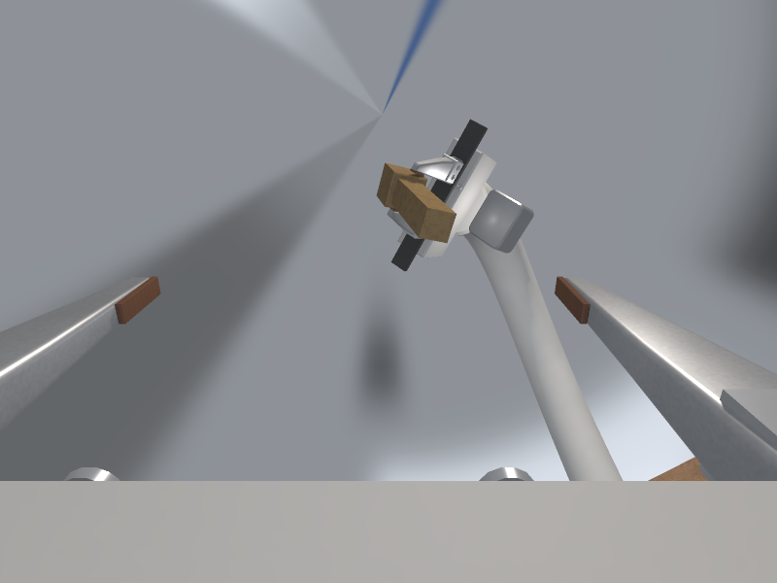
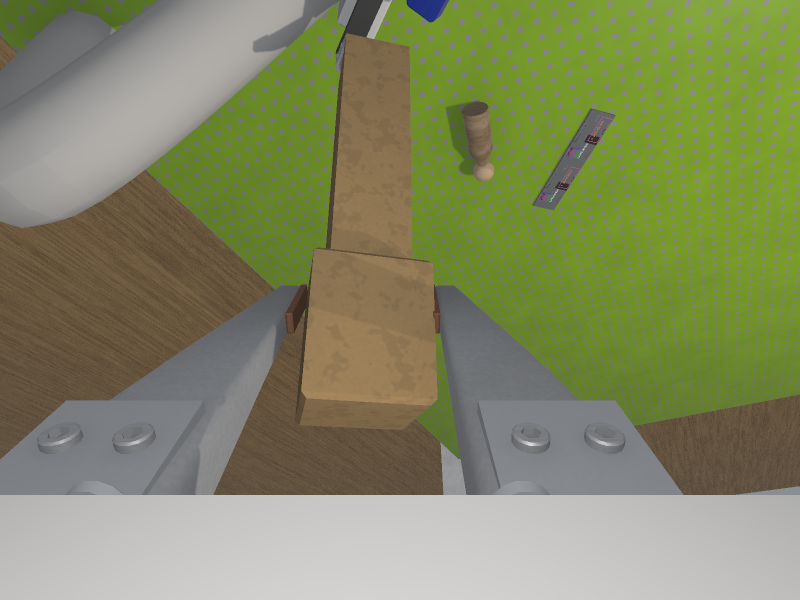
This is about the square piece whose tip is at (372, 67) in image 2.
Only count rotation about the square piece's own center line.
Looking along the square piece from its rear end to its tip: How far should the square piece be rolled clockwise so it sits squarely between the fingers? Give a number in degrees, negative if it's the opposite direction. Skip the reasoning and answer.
-13.3
